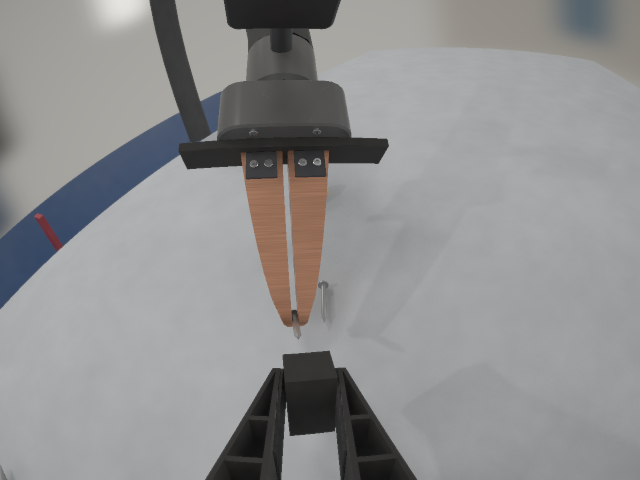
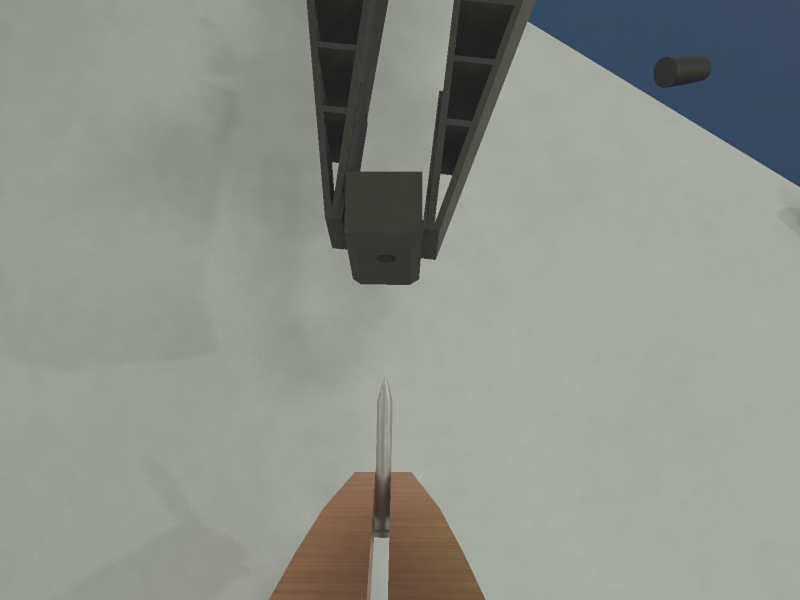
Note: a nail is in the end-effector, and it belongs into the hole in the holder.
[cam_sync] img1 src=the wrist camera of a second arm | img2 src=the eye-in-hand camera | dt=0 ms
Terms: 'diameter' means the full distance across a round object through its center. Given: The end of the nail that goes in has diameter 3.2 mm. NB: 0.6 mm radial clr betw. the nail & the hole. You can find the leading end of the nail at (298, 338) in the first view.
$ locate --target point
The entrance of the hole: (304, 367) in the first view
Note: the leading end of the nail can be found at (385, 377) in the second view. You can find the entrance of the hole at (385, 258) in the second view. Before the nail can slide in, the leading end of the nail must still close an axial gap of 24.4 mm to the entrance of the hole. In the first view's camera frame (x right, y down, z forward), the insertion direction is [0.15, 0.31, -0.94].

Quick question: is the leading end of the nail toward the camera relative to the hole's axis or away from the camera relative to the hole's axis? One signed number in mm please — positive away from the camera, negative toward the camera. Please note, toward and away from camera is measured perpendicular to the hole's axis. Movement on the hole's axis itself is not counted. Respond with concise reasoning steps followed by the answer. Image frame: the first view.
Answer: The first view: tip at (298, 338), hole at (304, 367)
The second view: tip at (385, 377), hole at (385, 258)
Let g be the gap along the axis, d the offset away from the first view's camera, and s the offset to the right in the first view
s ≈ -0.6 mm
In the first view it looks 12.4 mm out along the axis: 0.65 g - 0.76 d = 12.4
In the second view it looks 24.4 mm out along the axis: 0.93 g + 0.37 d - 0.03 s = 24.4
Solving: g = 24.4 mm, d = 4.6 mm
=> 4.6
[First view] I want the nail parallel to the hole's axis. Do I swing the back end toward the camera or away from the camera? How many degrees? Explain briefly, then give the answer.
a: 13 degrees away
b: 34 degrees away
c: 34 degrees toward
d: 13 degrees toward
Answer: Tip at (298, 338)
30 mm back along its center line: (294, 316)
If it were straight, that would be at (292, 304)
The difference has a component of 11.6 px away from the camera
At about 1.69 px/mm, that's 11.6 / 1.69 = 6.9 mm
Its back end leans asin(6.9 / 30) = 13° that way, so its tip points toward the camera
=> d
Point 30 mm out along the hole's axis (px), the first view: (297, 322)
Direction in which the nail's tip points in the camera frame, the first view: [0.13, 0.08, -0.99]
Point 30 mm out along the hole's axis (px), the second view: (384, 400)
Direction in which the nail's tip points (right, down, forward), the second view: [0.02, -1.00, 0.09]
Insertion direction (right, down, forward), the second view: [0.00, -0.95, 0.32]
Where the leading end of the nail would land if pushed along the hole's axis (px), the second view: (386, 266)
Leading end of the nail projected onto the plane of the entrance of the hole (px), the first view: (305, 377)
